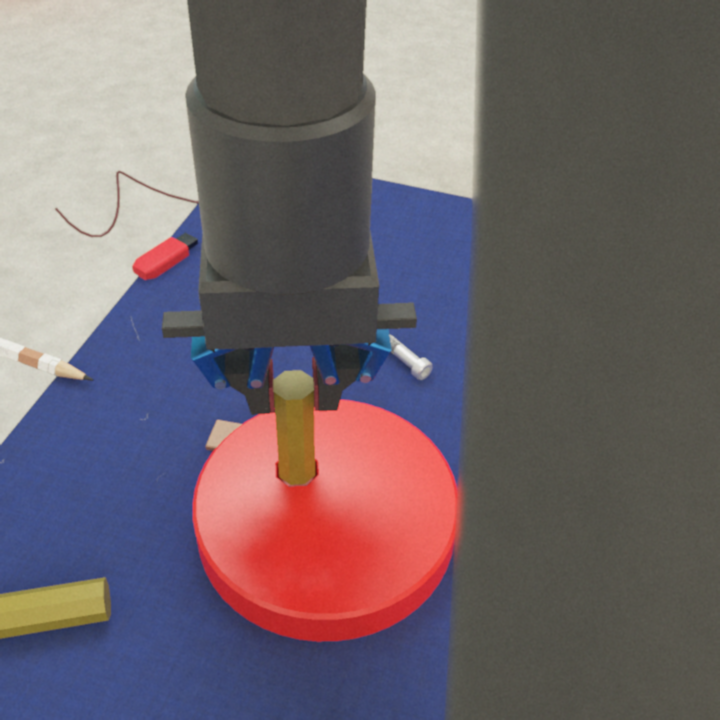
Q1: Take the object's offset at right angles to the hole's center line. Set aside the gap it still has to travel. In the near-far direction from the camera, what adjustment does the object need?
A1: Move it farther from the camera.
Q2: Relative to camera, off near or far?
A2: Near
